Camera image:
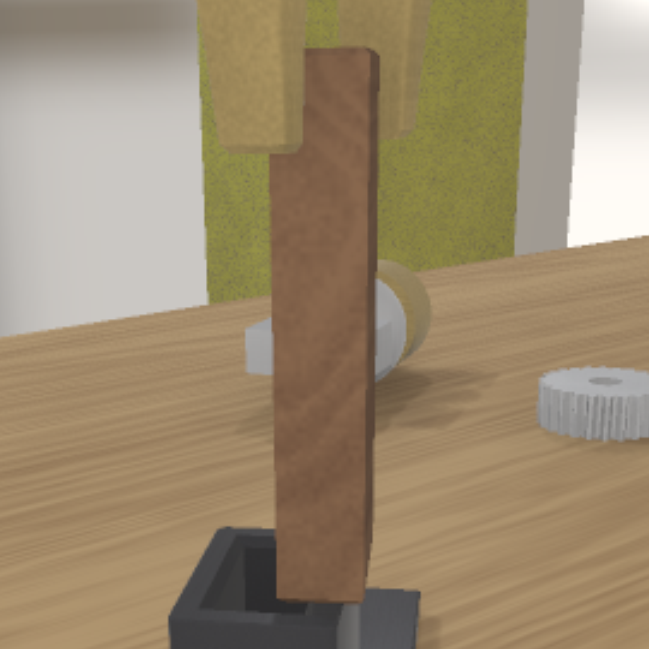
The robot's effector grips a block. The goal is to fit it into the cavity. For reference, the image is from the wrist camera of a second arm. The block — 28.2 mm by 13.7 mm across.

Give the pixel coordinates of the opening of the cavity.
[270, 571]
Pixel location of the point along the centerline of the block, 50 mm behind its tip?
[327, 271]
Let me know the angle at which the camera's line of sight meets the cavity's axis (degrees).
67°
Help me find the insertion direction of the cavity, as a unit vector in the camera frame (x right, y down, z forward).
[0.03, 0.93, 0.36]
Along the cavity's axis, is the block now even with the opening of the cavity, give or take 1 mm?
Yes
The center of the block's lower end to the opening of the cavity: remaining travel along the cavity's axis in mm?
0.1 mm
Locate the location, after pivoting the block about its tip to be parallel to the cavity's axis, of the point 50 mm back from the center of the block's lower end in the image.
[327, 271]
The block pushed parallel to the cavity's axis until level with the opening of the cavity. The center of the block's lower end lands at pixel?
[327, 571]
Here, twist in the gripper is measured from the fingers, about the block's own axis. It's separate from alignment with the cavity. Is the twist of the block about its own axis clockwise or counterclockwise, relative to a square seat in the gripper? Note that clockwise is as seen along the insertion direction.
Counterclockwise
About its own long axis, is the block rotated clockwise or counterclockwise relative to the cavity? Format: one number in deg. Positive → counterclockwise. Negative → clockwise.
+2
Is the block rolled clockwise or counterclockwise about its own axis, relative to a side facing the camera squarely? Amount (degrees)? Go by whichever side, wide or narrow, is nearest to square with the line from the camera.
Clockwise, 5°
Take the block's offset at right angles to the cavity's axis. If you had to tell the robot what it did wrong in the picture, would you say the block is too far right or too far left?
I'd say it's too far right.
